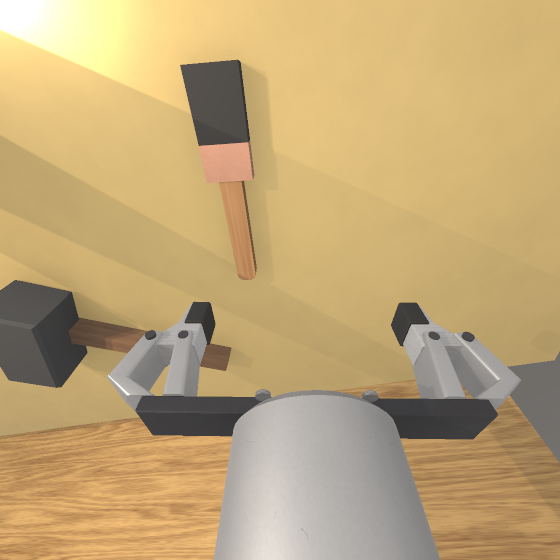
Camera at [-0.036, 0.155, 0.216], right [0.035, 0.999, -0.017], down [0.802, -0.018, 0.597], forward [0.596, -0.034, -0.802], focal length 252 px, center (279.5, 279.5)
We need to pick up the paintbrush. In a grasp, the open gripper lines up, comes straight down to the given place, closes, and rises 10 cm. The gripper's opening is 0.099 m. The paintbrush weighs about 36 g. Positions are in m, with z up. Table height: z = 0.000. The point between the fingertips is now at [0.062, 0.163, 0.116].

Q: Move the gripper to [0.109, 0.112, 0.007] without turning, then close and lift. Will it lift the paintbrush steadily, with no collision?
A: Yes.

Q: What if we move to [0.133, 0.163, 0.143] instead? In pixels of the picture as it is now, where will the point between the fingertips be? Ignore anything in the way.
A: [303, 424]

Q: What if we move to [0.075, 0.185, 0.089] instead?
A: [332, 299]
